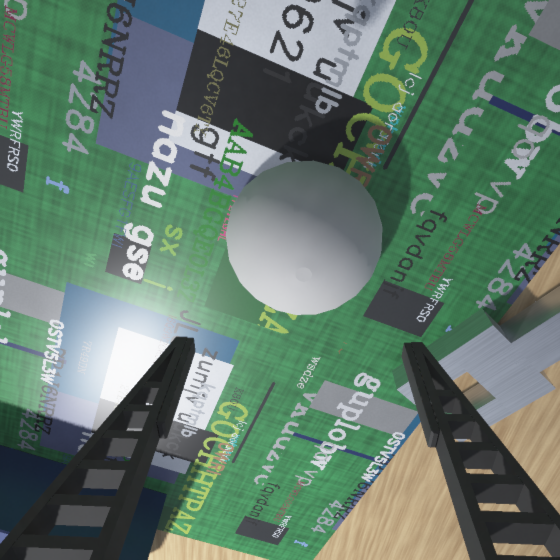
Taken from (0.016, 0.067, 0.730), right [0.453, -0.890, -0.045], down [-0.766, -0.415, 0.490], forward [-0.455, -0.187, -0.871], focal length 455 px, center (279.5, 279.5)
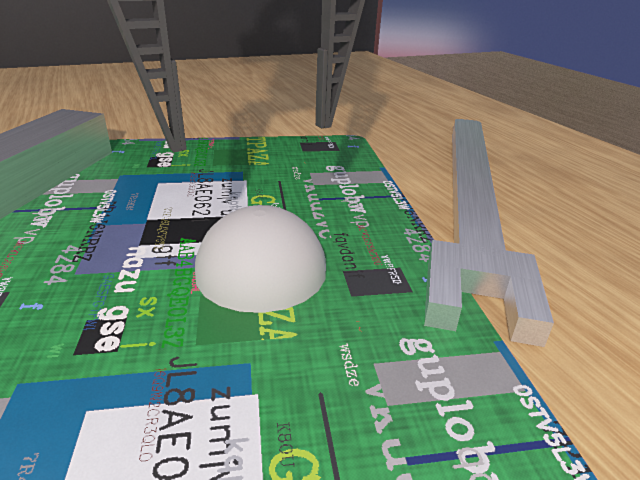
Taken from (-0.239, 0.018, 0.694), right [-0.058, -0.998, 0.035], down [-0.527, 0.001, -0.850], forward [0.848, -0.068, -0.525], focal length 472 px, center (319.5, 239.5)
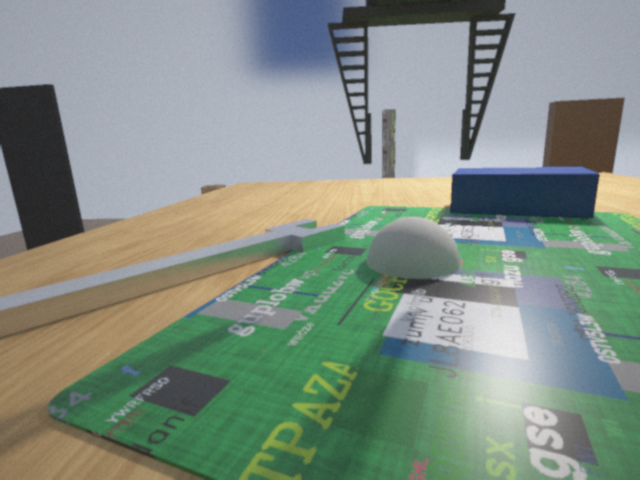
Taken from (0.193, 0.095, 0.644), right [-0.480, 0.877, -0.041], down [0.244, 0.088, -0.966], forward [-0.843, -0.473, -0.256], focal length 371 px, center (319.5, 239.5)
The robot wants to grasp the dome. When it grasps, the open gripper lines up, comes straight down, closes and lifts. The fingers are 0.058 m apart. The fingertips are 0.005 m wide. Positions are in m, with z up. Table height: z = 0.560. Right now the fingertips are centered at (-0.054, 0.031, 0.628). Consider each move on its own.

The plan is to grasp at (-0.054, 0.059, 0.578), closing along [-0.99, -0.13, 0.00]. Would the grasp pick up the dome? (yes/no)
no

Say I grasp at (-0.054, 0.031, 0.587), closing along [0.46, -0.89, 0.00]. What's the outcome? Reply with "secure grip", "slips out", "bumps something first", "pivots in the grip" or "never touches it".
slips out
